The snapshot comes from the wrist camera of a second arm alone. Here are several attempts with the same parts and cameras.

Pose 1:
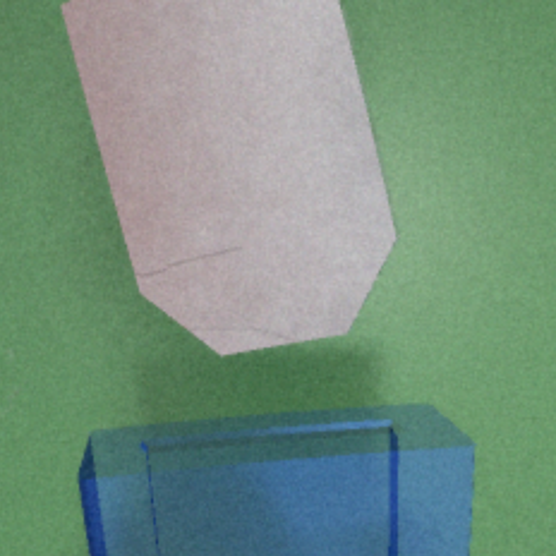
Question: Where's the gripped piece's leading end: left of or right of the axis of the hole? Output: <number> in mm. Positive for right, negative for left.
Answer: 2
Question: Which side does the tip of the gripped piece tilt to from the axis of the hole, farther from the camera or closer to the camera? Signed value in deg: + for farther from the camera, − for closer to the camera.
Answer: -1
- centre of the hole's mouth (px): (271, 435)

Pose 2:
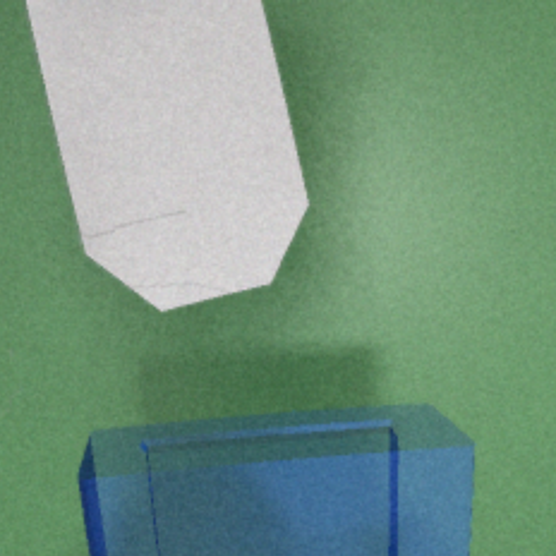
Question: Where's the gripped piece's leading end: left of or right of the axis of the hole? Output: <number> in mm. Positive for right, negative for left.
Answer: -5
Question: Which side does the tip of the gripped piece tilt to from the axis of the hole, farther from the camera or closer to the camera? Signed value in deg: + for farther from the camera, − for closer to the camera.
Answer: -4
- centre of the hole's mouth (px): (271, 435)

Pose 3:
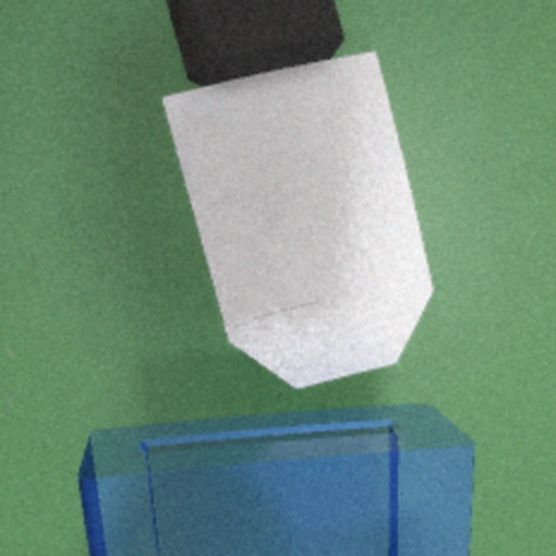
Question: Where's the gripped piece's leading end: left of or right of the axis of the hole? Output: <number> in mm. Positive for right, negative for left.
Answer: 9
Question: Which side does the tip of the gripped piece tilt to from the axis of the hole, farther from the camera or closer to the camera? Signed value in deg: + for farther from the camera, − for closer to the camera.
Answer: -2
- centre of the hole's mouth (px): (271, 435)

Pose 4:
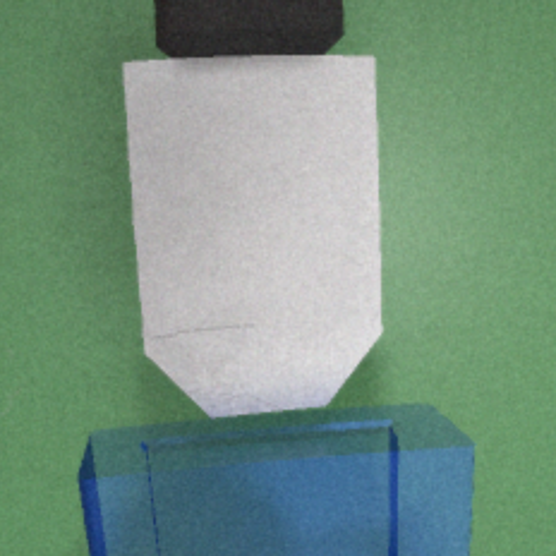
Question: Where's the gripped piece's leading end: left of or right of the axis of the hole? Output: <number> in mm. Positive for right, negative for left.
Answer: 0
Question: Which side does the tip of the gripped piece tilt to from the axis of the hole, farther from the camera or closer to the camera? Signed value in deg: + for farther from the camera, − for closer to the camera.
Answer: 0
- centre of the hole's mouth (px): (271, 435)

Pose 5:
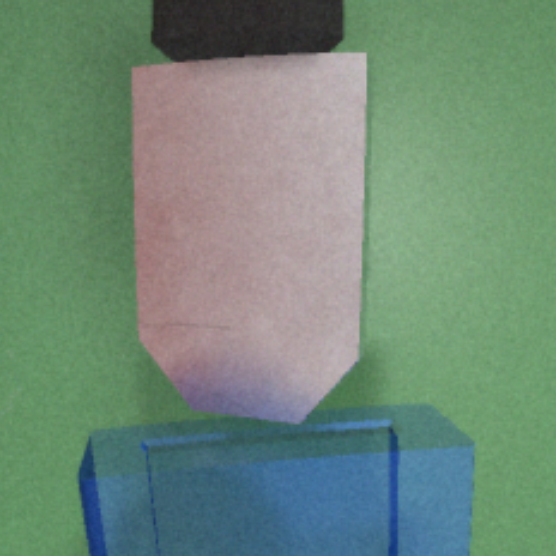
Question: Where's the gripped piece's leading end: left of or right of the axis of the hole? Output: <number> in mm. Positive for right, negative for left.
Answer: -3
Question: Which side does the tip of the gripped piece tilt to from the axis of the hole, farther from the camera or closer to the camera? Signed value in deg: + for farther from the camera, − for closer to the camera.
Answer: 1
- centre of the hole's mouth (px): (271, 435)

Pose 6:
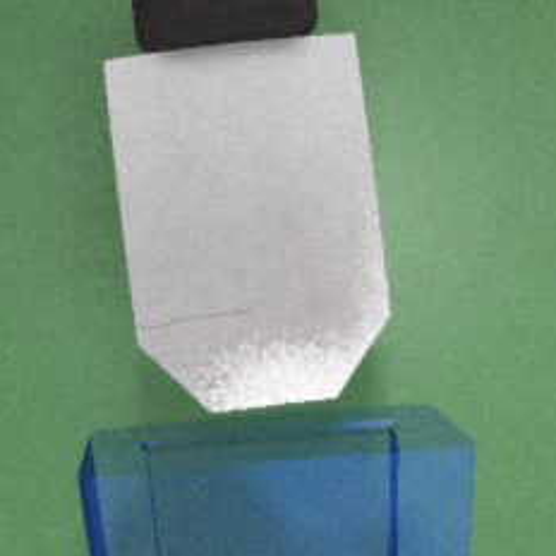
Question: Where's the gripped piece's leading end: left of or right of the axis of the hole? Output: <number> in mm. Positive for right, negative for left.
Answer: 0
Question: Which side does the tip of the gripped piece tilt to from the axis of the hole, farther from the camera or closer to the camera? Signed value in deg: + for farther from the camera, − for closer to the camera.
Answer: -10
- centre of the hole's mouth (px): (271, 435)

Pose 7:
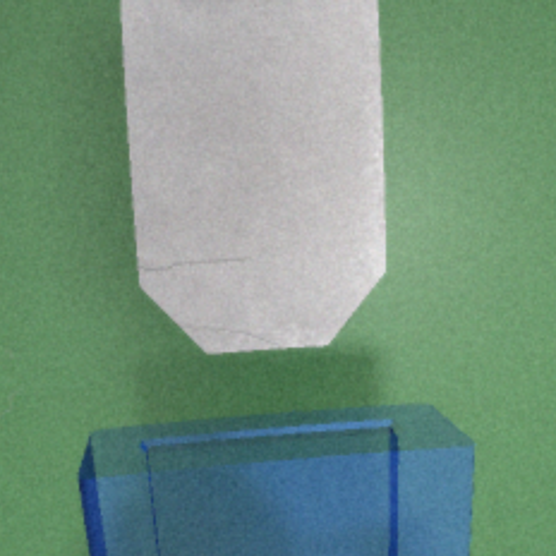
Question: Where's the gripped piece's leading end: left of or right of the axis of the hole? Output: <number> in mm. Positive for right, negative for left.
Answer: 0
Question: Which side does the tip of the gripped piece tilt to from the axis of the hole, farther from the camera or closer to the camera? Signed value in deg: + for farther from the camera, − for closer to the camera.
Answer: 0
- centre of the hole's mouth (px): (271, 435)

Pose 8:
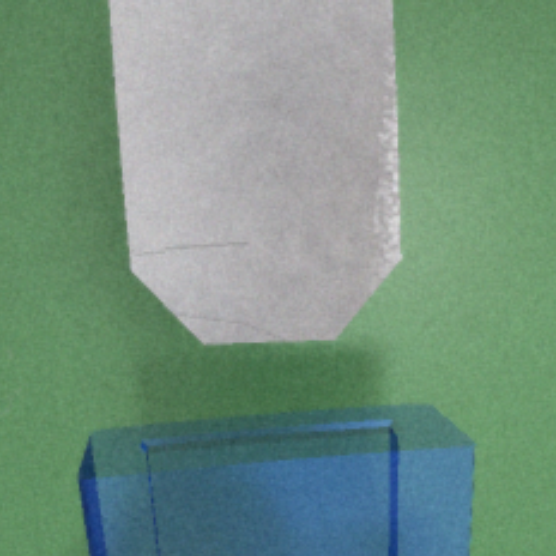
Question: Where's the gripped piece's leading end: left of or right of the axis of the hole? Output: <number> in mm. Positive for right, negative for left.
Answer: 0
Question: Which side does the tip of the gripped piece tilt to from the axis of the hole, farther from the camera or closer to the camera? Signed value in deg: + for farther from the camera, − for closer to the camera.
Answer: 2
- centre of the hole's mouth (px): (271, 435)
